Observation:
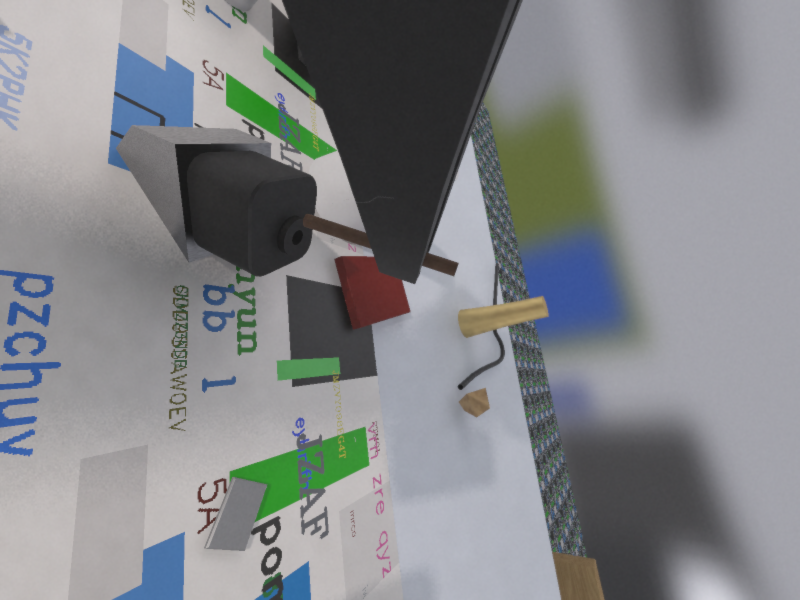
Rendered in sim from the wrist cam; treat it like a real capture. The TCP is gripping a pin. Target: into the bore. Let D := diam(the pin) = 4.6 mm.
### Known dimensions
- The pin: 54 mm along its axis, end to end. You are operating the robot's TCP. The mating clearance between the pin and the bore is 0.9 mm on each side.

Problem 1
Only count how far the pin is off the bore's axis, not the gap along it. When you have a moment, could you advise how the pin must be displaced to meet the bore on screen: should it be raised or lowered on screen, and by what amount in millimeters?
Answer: Lowered, 7.2 mm
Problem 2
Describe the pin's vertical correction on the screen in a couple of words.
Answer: Move it down
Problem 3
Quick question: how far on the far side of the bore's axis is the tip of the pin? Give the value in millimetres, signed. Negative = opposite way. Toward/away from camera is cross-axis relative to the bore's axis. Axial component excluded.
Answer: -17.6
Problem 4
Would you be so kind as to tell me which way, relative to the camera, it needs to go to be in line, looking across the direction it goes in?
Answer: Away from the camera
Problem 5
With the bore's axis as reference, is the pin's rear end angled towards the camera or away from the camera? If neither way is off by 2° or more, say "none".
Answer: away
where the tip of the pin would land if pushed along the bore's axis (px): (278, 207)
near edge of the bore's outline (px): (293, 235)
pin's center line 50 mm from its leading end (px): (445, 266)
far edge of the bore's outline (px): (301, 239)
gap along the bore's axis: 12.0 mm
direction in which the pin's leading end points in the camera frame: [-0.93, -0.33, 0.15]
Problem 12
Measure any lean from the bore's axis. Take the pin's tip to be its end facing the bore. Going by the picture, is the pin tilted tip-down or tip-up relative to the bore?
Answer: tip-down
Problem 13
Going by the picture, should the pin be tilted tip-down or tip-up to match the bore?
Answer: tip-up
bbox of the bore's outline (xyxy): [292, 230, 302, 245]
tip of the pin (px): (306, 220)
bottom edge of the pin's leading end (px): (304, 226)
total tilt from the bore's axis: 7°
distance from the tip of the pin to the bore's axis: 19.0 mm
